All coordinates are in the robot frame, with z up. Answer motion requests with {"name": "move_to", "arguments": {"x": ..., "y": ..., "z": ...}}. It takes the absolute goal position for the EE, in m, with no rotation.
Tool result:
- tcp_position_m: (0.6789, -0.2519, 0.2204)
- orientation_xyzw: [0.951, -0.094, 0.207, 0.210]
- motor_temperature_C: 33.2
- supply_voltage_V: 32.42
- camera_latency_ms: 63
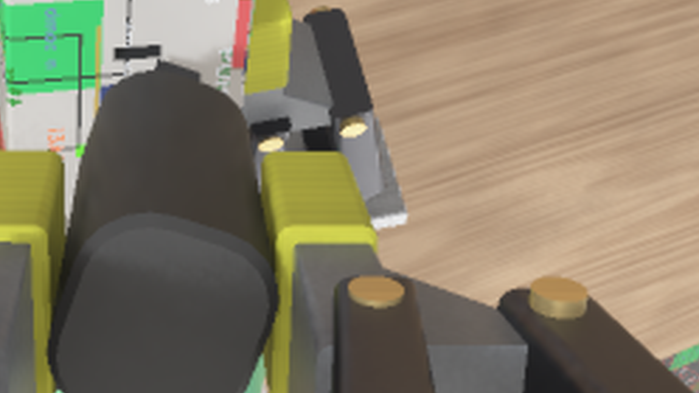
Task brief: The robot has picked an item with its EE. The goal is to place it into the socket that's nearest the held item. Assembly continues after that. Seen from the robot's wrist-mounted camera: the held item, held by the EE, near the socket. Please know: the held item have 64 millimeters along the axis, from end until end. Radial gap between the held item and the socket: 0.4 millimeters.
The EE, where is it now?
(0.6789, -0.2519, 0.2204)
